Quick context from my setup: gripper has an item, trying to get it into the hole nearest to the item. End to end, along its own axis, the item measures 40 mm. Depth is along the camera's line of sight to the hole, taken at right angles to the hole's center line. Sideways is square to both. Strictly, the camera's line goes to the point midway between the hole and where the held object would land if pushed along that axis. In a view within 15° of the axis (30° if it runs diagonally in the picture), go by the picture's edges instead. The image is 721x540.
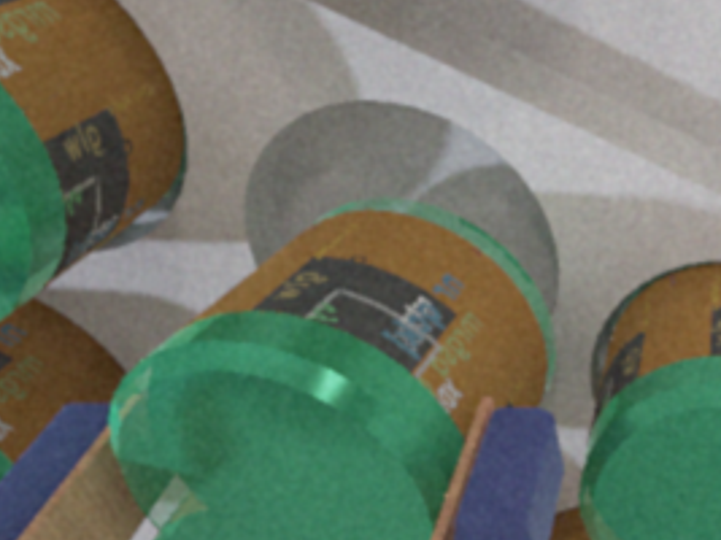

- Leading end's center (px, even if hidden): x=430, y=320
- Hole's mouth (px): x=406, y=256
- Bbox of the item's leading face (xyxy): [313, 208, 545, 416]
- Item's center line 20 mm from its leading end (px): x=366, y=398
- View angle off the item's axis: 38°
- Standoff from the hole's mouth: 2 mm
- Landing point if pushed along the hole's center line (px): x=435, y=312
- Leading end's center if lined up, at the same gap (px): x=401, y=264
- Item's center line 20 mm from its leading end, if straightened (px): x=387, y=397

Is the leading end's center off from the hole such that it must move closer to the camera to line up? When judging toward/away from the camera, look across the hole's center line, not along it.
Yes

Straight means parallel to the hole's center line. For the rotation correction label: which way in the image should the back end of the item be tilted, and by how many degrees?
Right, 6°

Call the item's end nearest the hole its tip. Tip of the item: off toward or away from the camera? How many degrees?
Toward, 5°

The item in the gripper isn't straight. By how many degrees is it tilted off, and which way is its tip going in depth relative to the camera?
5°, tip toward the camera

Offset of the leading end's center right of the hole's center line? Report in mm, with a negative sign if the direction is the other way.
7

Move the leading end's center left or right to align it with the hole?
Left
